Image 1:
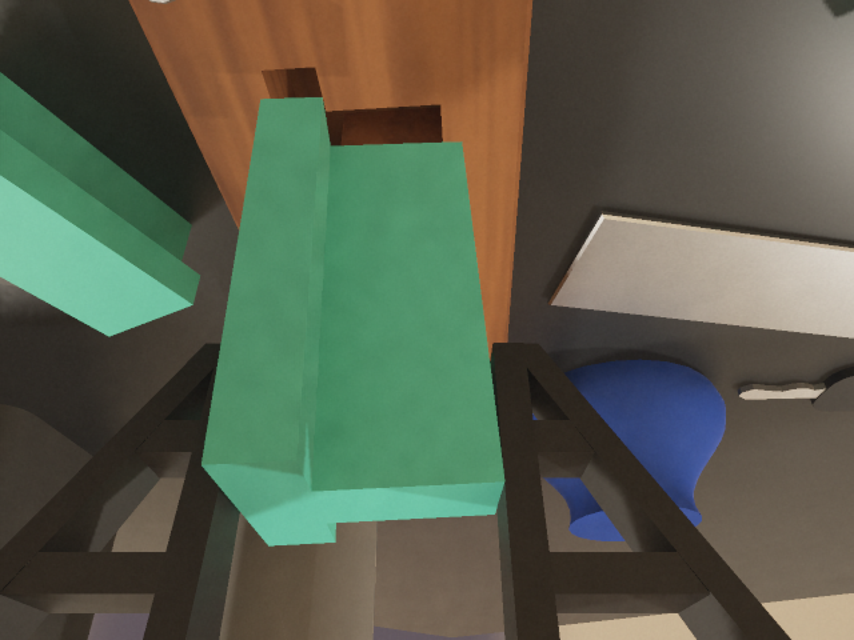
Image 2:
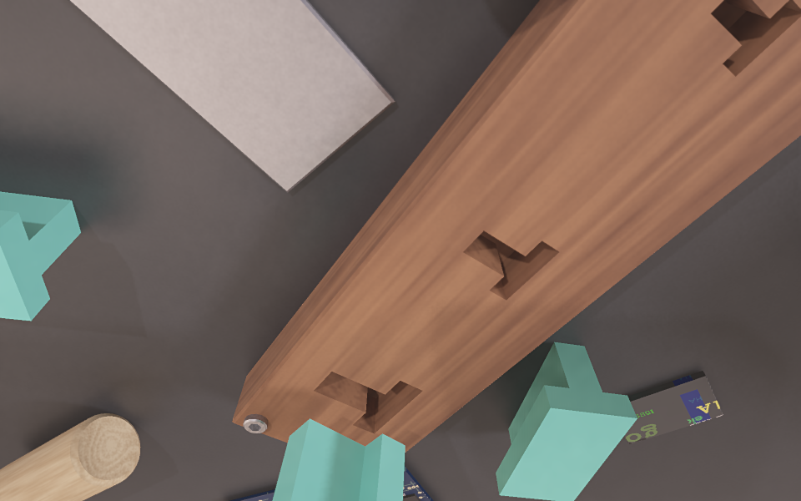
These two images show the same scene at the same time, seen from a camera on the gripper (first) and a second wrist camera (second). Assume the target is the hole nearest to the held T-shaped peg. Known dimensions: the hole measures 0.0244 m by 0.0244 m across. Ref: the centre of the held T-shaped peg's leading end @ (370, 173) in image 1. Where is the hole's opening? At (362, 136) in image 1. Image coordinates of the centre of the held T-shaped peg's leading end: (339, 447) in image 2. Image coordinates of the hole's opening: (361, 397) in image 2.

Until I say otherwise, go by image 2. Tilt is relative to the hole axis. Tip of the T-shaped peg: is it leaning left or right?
Right.

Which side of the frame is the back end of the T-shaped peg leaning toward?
Left

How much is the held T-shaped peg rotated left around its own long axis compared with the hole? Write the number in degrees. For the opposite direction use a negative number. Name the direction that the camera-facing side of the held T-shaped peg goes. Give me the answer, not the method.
-4

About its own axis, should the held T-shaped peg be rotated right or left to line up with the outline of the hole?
left

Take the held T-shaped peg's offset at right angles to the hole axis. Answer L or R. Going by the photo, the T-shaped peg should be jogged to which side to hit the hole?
R

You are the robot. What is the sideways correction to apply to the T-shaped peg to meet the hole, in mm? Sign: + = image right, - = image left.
+4.5 mm

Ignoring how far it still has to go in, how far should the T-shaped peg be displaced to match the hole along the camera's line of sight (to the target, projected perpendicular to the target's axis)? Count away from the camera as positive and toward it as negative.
-2.9 mm

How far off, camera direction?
2.9 mm too far from the camera.

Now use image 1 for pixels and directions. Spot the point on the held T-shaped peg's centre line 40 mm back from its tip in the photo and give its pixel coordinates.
(371, 455)

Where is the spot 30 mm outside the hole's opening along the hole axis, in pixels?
(349, 294)

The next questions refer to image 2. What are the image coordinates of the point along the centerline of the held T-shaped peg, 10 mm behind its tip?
(332, 484)

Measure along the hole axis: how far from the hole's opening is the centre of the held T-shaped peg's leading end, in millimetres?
13.4 mm

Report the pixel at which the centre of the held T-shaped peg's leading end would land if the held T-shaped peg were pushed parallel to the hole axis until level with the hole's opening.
(344, 403)

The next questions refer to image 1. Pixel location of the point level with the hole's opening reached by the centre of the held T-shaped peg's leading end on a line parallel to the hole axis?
(375, 109)
